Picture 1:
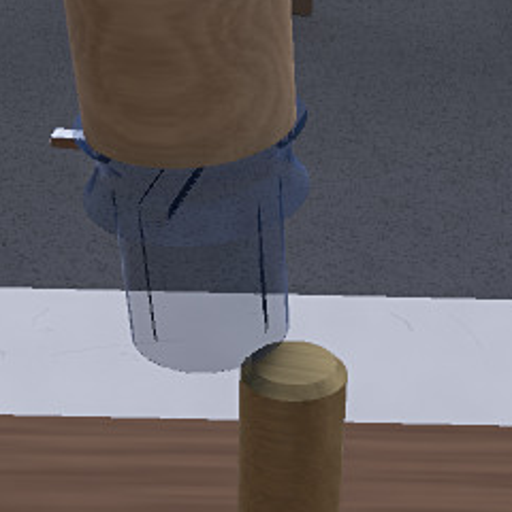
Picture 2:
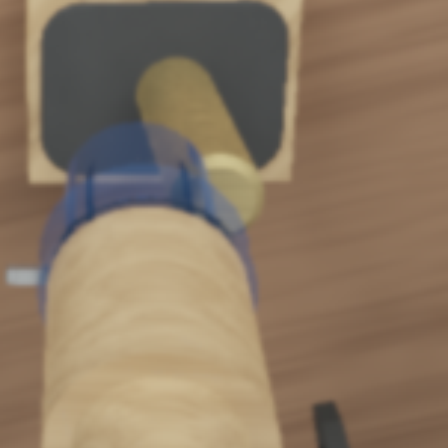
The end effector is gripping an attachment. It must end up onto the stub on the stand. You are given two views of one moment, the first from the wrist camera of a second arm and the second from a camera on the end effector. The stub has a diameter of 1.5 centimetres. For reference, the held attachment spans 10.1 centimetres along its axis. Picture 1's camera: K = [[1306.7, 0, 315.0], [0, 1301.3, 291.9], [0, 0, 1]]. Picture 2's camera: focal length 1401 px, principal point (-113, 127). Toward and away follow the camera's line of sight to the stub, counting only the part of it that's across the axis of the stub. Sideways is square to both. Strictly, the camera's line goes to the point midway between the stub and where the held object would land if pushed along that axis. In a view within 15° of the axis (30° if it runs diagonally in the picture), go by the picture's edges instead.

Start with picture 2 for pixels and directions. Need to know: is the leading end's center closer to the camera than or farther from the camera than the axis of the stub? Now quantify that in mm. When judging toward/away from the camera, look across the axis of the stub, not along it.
Closer, 8 mm
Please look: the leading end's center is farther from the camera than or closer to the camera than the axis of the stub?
Closer
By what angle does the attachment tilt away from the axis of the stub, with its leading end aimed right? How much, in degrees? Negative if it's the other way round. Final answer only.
5
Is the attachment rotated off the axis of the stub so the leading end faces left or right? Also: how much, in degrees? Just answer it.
Right, 5°
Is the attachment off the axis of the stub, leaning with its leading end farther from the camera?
No
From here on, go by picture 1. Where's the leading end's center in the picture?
(210, 327)
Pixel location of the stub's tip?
(294, 362)
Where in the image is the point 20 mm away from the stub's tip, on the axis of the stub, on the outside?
(298, 231)
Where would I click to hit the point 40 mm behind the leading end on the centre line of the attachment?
(184, 65)
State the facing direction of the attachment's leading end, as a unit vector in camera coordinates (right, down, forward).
[0.04, 0.83, 0.55]
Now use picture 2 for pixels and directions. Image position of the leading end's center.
(137, 184)
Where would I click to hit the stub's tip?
(218, 201)
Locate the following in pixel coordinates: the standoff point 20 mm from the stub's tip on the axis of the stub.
(239, 253)
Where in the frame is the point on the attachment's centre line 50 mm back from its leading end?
(153, 366)
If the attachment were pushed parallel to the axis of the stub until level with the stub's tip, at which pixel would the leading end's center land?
(136, 181)
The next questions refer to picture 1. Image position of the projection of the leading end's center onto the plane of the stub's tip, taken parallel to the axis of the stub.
(210, 335)
